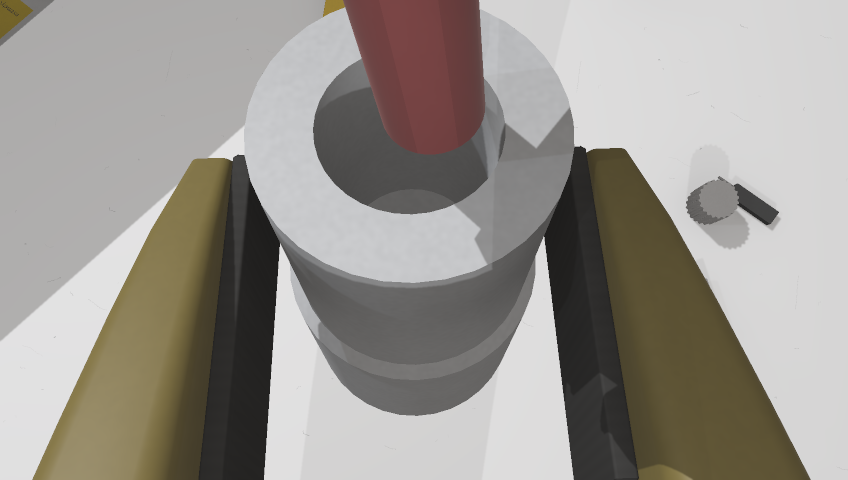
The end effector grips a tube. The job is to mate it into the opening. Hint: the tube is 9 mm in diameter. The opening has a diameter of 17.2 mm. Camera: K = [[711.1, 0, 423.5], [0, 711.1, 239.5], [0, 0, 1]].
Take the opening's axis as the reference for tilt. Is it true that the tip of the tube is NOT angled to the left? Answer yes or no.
yes
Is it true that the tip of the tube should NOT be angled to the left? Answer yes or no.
no
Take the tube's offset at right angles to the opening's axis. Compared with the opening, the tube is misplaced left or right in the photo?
Right
